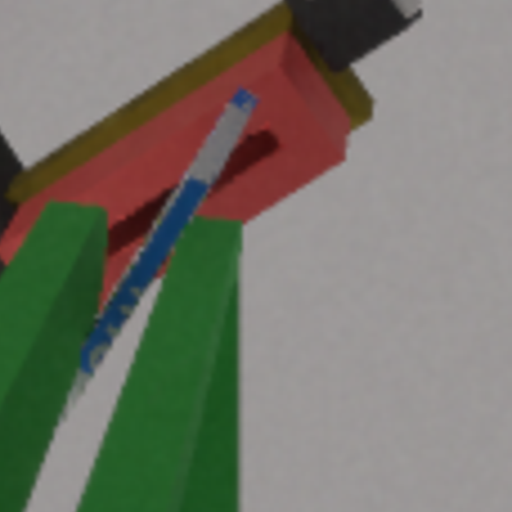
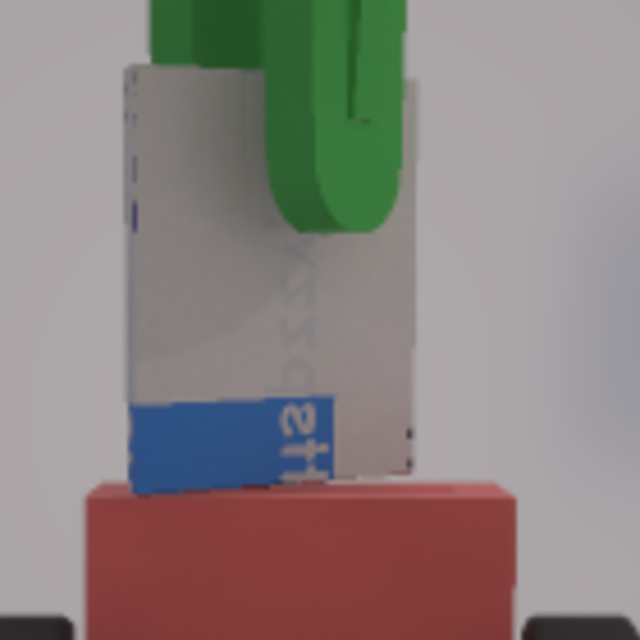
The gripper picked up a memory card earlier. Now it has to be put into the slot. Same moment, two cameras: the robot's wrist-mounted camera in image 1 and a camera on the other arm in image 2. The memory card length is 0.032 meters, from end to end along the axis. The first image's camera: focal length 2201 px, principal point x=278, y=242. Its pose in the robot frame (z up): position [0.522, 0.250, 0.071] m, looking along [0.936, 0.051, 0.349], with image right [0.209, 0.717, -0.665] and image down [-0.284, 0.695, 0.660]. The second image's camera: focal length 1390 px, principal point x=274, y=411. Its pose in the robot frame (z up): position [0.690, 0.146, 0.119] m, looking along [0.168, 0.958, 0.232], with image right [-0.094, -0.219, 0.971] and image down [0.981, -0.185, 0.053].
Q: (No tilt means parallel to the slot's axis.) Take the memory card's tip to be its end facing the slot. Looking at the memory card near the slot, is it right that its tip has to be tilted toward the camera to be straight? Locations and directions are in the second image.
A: Yes
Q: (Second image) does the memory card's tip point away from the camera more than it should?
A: yes
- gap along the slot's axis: 1 mm
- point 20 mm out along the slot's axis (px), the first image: x=140, y=279
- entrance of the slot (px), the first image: x=167, y=205
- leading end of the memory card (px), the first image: x=183, y=197
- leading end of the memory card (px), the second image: x=275, y=483
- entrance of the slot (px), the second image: x=298, y=489
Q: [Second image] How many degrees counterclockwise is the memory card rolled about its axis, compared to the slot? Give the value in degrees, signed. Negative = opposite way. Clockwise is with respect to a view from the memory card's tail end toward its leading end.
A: 24
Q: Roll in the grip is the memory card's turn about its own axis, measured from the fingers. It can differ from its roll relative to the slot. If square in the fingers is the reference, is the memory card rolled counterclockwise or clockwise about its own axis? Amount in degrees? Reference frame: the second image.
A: clockwise, 26°
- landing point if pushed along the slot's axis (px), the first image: x=184, y=196
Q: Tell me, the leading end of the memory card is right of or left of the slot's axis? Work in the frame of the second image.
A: left
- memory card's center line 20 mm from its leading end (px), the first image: x=149, y=258
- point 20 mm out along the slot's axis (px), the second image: x=299, y=237
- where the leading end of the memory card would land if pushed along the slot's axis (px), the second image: x=275, y=489
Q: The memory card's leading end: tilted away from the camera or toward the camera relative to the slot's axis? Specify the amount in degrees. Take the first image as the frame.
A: away, 2°
